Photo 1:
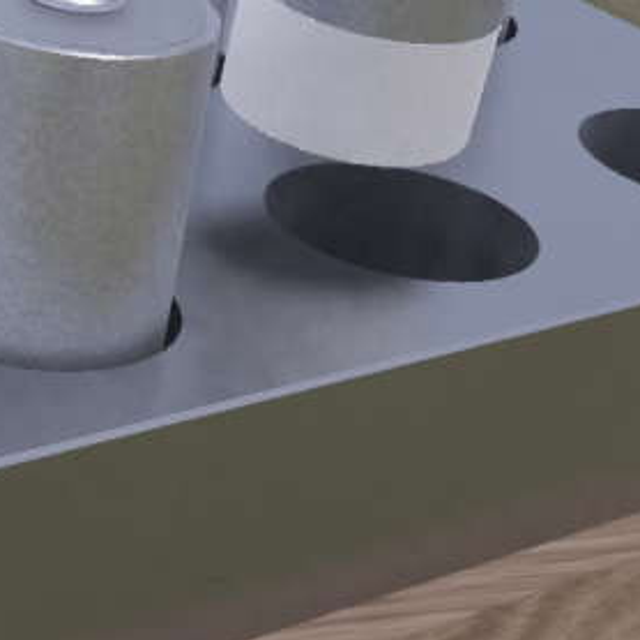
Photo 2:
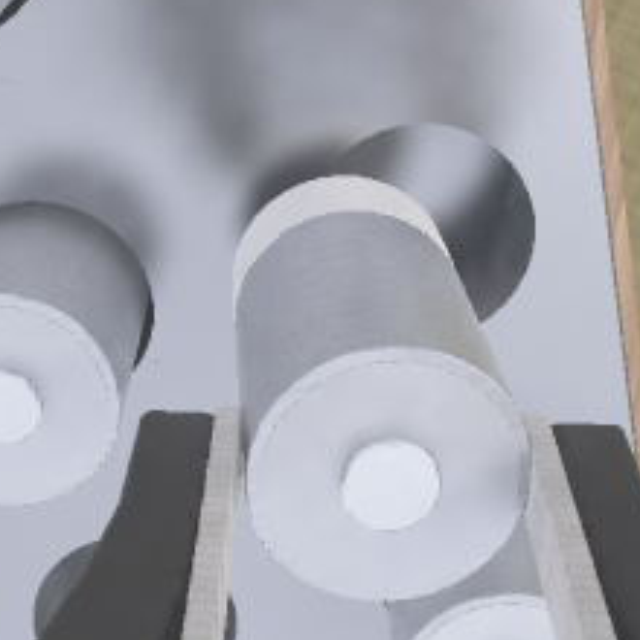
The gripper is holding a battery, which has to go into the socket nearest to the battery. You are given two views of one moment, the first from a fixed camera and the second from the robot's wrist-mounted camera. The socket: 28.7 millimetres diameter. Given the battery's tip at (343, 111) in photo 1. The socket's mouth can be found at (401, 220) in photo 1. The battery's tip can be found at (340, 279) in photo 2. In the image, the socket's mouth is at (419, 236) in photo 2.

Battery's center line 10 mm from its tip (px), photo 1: (367, 16)
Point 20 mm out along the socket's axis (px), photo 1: (448, 25)
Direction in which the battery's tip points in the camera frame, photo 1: [-0.17, 0.75, 0.64]
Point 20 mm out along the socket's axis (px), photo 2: (433, 296)
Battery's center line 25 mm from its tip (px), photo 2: (361, 365)
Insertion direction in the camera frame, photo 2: [-0.01, -0.42, 0.91]
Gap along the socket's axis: 7 mm
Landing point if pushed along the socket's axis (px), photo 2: (338, 257)
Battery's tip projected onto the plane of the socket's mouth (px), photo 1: (328, 181)
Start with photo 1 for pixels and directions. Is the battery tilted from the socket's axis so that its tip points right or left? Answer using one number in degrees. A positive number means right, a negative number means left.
-2
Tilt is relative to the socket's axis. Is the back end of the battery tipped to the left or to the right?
right
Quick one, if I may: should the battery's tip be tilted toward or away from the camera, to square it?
Toward
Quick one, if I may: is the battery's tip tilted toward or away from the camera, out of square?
Away
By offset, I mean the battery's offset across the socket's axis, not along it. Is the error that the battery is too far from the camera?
Yes
